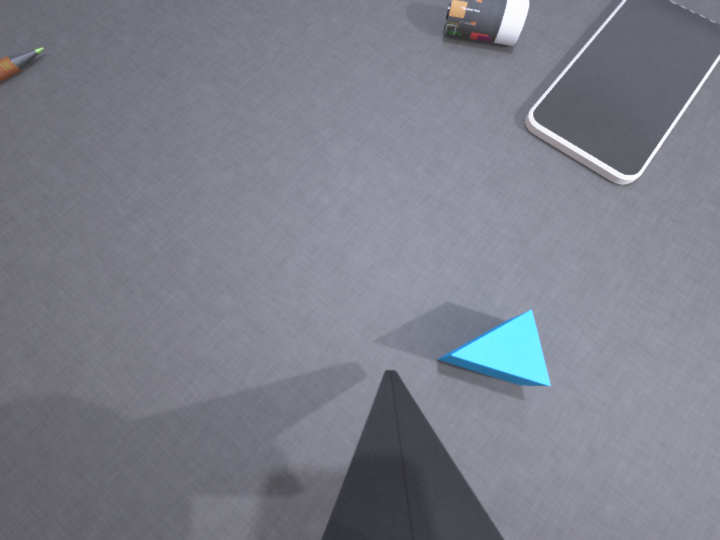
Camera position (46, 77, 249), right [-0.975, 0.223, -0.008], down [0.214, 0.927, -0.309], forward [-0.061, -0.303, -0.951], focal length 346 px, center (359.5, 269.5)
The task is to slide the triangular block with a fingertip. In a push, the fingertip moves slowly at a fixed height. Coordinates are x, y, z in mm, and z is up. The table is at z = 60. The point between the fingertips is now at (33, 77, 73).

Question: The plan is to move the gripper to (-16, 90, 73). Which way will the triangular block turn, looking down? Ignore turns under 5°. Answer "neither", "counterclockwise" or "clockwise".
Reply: neither
